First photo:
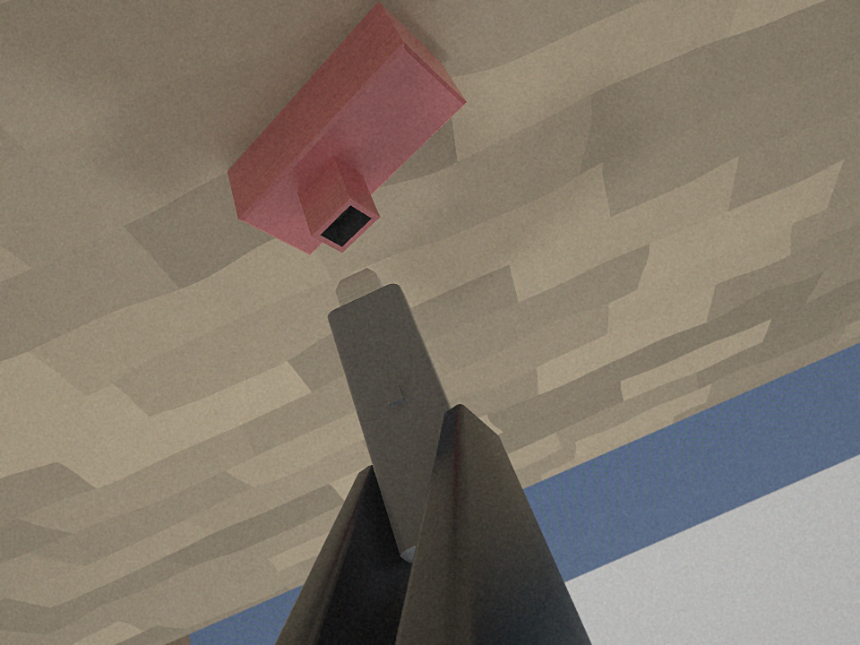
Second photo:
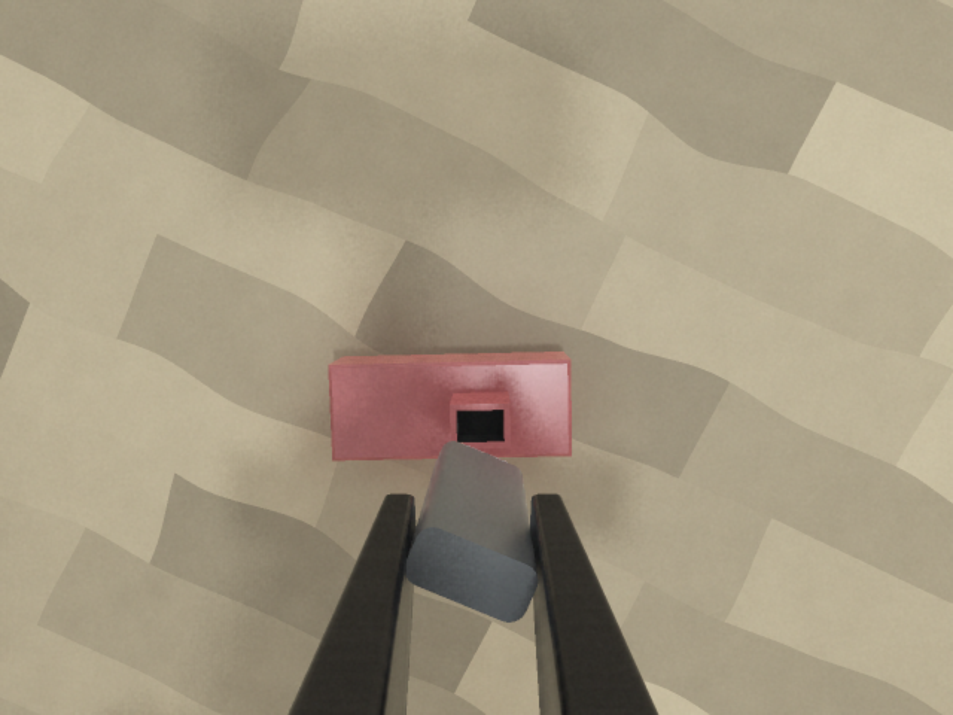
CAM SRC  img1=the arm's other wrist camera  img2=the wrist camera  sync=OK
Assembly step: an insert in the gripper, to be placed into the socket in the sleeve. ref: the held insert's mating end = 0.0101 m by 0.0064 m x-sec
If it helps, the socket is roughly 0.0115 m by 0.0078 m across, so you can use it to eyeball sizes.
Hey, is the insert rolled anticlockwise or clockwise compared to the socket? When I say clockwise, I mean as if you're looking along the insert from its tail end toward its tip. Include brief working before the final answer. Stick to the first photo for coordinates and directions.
Across its tip, its midline runs from (343, 285) to (370, 273)
Matched to the socket, that would run from (347, 288) to (366, 270)
So it's rolled about 24° clockwise
=> clockwise
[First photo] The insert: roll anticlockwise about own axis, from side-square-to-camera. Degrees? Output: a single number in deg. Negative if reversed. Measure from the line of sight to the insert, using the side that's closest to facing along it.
8
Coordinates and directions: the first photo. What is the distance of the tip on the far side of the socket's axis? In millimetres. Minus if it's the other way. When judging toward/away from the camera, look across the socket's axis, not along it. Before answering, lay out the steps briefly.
Tip at (356, 279), socket at (346, 226)
Gap along the axis ≈ 21.2 mm
Pushed straight in, it lands at (335, 220)
Its miss has a component of 9.5 px nearer to the camera
Scale that way ≈ 2.93 px/mm
Offset = 9.5 / 2.93 = 3.2 mm
=> -3.2
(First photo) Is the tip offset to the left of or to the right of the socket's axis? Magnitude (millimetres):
1.9 mm left
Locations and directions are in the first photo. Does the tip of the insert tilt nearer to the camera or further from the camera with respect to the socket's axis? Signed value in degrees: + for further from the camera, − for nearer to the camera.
0
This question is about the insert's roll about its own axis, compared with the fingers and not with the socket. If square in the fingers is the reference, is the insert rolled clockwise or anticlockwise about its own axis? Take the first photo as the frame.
clockwise
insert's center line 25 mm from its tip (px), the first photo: (387, 363)
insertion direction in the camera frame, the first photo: [-0.32, -0.74, 0.59]
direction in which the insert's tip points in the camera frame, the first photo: [-0.32, -0.74, 0.59]
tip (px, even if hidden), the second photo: (478, 462)
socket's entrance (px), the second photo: (480, 426)
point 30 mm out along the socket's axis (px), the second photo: (478, 454)
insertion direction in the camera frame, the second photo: [0.02, -0.11, 0.99]
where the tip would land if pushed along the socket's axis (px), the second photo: (480, 441)
